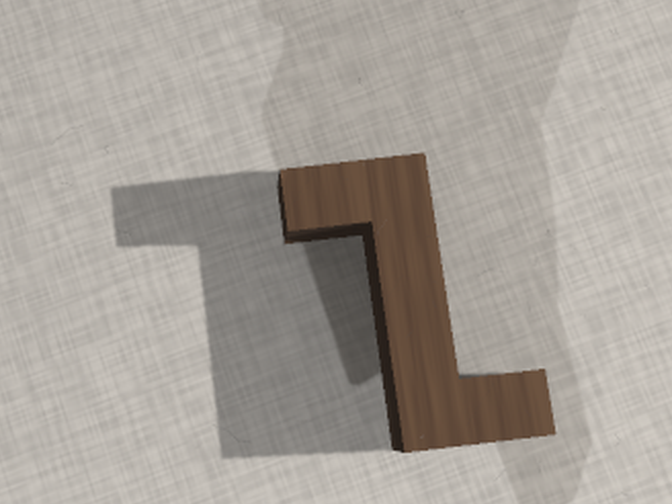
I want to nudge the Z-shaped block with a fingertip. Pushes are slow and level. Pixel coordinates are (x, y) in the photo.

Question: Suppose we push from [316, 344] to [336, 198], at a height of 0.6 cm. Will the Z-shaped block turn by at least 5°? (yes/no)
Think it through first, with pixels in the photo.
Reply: In the photo, it goes mostly up.
The center of mass is at [408, 303]. Projected to the push's height, it's at [404, 305].
The push's line passes left of the center of mass.
Pushing up, left of the center of mass, turns it clockwise.
Answer: yes
